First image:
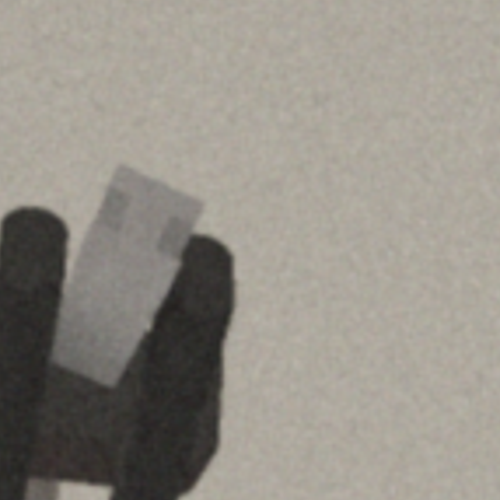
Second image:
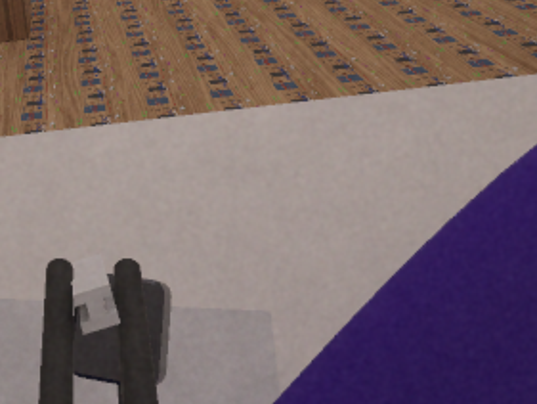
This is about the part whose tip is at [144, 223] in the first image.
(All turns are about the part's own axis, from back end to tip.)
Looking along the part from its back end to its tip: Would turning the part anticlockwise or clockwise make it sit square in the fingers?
clockwise

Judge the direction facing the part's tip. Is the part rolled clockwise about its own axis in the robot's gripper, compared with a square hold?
yes

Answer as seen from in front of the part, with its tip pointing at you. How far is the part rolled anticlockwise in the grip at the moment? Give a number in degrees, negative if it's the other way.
-16
